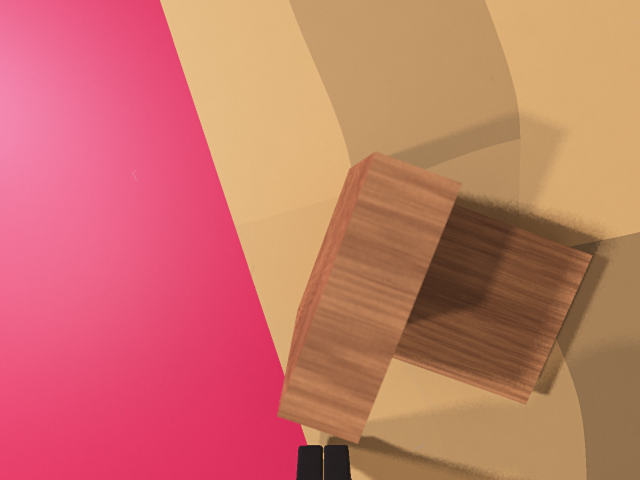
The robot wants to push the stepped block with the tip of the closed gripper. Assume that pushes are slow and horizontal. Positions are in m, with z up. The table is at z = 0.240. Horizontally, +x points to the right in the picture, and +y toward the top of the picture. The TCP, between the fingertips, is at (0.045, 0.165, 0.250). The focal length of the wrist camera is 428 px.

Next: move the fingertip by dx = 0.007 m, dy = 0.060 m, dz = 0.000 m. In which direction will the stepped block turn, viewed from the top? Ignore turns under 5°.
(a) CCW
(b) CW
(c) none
b
